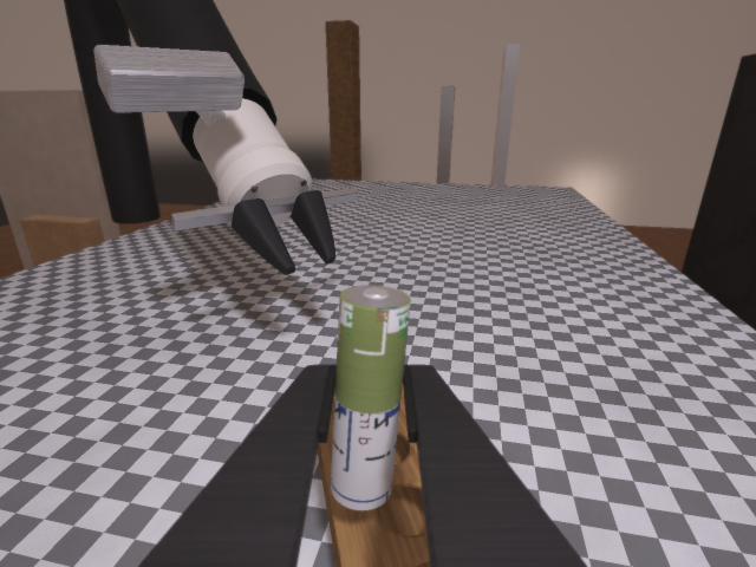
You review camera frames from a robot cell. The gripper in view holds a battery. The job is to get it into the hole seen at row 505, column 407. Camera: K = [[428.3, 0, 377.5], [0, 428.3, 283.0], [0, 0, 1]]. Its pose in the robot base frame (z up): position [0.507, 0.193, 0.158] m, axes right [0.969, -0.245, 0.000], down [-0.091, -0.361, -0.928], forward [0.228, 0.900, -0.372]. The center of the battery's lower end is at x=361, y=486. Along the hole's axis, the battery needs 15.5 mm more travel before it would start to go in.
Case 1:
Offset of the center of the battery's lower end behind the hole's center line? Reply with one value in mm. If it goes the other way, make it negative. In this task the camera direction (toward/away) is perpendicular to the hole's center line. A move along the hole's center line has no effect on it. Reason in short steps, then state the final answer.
Tip at x=361, y=486, hole at x=407, y=505
Gap along the axis ≈ 15.5 mm
Pushed straight in, it lands at x=361, y=519
Its miss has a component of 14.9 px toward the viewer
Scale that way ≈ 2.38 px/mm
Offset = 14.9 / 2.38 = 6.3 mm
So: -6.3

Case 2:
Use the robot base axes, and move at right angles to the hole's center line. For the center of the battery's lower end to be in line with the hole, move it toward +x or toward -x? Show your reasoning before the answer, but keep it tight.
Move to the right ≈ 16.6 mm, along [0.96, -0.27, 0.00]
Move away from the viewer ≈ 6.3 mm, along [0.27, 0.96, 0.00]
x: 16.6 × 0.96 + 6.3 × 0.27 = 17.6 mm
So: +x

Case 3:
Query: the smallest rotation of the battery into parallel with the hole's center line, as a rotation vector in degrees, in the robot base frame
[3, -5, 0]

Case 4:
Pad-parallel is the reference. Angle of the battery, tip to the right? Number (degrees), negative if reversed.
-4

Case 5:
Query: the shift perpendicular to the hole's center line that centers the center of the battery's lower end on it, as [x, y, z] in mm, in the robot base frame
[17.6, 1.6, 0.0]

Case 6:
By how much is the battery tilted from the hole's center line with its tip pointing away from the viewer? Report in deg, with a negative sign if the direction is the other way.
-4

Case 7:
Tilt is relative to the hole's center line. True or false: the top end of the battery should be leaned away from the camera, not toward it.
False

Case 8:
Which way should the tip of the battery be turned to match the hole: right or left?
Right
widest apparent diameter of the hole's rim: 61 px
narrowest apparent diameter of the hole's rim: 51 px
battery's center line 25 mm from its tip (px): x=365, y=425
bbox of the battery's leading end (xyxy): [330, 465, 391, 511]
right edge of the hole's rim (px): x=437, y=505
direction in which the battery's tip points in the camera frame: [-0.07, 0.95, 0.31]
